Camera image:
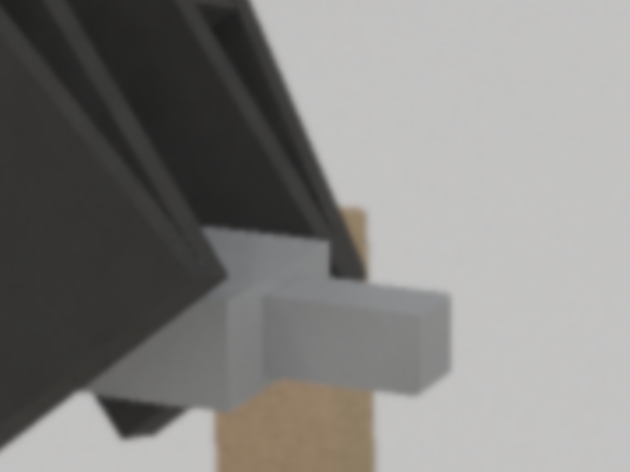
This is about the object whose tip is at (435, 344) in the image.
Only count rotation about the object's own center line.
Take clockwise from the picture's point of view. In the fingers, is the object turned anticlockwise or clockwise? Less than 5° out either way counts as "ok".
anticlockwise
